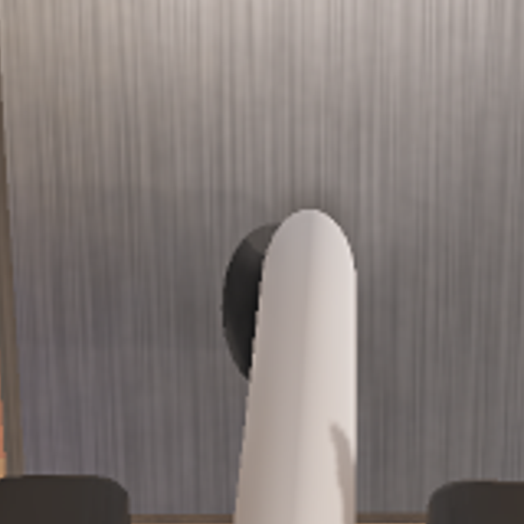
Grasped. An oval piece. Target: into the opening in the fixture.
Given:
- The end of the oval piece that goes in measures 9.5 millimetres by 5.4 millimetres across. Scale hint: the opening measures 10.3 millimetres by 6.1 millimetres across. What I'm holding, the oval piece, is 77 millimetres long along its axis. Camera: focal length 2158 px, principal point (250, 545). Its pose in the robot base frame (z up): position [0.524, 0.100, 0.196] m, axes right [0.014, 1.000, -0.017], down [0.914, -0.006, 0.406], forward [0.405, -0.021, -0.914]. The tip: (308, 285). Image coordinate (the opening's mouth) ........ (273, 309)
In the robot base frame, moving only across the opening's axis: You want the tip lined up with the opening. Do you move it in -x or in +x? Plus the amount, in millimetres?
+x, 1.9 mm
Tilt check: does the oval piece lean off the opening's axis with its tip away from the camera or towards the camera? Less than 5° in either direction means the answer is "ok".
ok
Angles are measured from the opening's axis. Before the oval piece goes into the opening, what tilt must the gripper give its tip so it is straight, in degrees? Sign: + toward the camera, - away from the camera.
-3.4°
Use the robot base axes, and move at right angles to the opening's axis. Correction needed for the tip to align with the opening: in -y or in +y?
-y
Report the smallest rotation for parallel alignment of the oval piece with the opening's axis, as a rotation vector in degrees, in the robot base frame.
[-2, -3, 0]
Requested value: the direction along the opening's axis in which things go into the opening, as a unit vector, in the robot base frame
[0.00, 0.00, -1.00]
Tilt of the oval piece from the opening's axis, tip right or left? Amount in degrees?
right, 1.6°
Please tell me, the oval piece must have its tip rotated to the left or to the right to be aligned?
To the left.
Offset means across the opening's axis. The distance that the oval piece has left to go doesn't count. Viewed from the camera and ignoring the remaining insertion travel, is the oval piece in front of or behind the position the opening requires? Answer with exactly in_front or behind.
in_front
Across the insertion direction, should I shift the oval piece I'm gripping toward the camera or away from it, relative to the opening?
I should shift it away from the camera.
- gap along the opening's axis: 1.8 mm
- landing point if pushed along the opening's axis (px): (308, 276)
